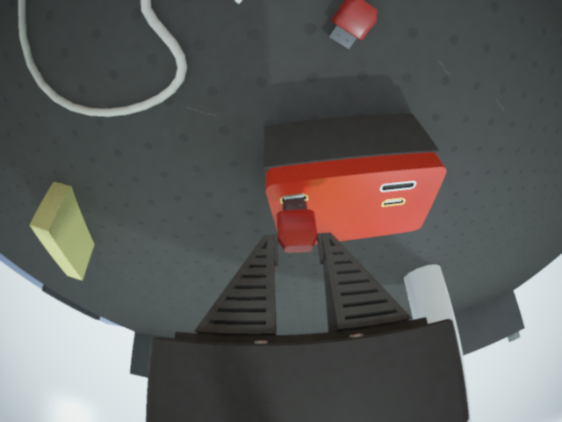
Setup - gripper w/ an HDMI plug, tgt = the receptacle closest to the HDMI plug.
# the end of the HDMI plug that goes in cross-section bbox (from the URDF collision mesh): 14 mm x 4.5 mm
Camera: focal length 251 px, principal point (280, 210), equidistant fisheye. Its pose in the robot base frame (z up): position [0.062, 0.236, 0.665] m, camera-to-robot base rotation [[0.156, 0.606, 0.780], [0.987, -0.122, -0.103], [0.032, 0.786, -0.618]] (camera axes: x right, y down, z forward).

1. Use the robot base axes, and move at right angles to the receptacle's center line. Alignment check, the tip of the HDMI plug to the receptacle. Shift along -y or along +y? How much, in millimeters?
+y, 0.1 mm

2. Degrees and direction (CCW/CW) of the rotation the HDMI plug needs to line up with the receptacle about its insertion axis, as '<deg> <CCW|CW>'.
8 CCW

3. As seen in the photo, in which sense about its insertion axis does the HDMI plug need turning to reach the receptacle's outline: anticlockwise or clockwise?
anticlockwise

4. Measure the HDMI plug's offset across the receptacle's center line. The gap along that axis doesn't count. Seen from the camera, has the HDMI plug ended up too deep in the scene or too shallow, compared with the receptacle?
Too deep
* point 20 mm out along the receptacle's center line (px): (296, 227)

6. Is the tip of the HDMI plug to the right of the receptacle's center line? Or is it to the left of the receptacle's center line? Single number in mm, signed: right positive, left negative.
0.0
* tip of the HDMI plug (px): (294, 201)
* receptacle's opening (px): (293, 198)

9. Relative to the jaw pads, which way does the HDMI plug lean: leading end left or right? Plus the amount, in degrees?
left, 1°
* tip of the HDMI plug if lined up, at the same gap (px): (294, 200)

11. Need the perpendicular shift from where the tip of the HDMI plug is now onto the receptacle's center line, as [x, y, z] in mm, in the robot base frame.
[-1.3, 0.1, 0.0]

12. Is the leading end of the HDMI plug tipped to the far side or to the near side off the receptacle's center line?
near side
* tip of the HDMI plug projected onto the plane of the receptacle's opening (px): (294, 199)
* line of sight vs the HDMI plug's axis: 53°

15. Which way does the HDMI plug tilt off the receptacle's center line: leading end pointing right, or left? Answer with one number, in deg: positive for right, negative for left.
0
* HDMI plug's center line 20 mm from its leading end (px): (297, 231)
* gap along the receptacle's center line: 1.6 mm

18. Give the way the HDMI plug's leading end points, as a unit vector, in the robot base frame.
[-0.05, 0.00, -1.00]
